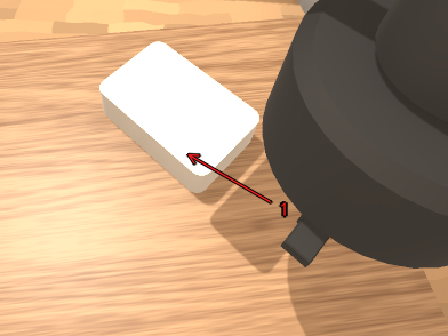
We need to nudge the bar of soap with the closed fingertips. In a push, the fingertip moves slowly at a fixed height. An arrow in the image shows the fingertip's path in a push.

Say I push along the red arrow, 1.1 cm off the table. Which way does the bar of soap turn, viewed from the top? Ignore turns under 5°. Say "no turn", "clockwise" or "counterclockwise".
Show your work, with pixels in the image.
The push goes from (270, 202) to (188, 154).
In the image, it goes mostly left.
The center of mass is at (176, 112).
The push's line passes below the center of mass.
Pushing left, below the center of mass, turns it clockwise.
Answer: clockwise
